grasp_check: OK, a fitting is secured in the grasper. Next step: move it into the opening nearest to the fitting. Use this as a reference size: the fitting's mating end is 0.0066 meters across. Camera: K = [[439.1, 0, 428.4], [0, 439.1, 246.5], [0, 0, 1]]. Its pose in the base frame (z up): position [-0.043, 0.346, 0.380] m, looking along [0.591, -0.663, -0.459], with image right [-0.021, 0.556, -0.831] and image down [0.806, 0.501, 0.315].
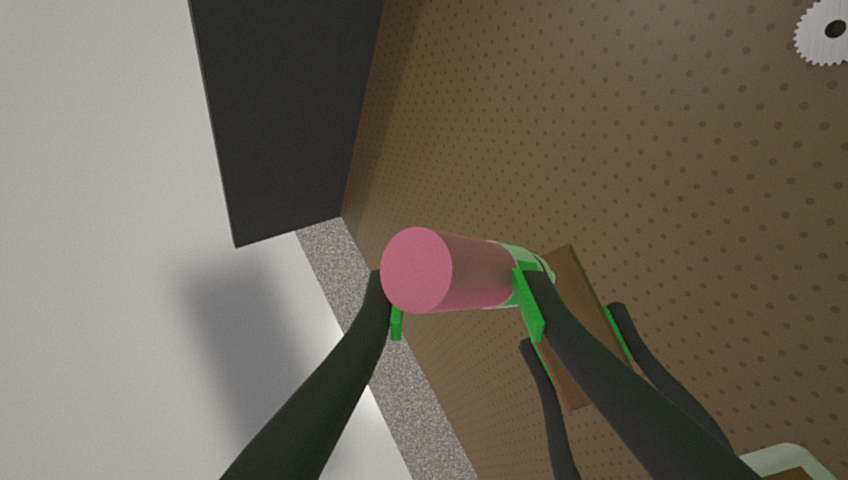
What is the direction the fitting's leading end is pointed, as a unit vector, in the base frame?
[0.55, -0.22, -0.81]

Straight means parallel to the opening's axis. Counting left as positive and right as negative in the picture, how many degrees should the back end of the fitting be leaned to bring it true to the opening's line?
-17°

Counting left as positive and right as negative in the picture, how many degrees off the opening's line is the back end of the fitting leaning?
17°

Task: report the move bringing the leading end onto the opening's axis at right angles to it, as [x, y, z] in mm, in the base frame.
[1.2, 0.7, 0.4]

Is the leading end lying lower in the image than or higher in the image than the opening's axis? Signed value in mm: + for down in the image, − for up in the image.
-1

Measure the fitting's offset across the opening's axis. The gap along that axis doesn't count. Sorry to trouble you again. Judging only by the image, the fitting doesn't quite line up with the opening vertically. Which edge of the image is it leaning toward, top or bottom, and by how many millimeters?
Top, 1 mm

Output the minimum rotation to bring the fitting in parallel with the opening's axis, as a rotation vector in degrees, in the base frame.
[-15, -5, -9]

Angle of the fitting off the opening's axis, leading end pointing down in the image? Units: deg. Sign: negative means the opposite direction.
5

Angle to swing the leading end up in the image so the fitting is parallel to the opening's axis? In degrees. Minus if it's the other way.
5

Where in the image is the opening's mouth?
[546, 278]

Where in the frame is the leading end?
[546, 278]

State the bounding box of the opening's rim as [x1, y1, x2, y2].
[537, 269, 556, 287]

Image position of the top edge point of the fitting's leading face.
[547, 269]

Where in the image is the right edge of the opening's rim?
[556, 278]

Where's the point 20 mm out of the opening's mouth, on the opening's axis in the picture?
[546, 282]

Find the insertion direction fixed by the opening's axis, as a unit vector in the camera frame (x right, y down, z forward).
[0.26, -0.01, 0.97]

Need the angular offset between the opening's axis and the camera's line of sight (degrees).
4°

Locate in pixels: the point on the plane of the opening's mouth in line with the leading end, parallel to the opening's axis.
[546, 274]

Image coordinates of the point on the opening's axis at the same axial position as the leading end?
[546, 282]

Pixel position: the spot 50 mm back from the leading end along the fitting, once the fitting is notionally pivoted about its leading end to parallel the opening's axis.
[547, 292]

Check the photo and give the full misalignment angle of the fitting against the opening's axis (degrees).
18°
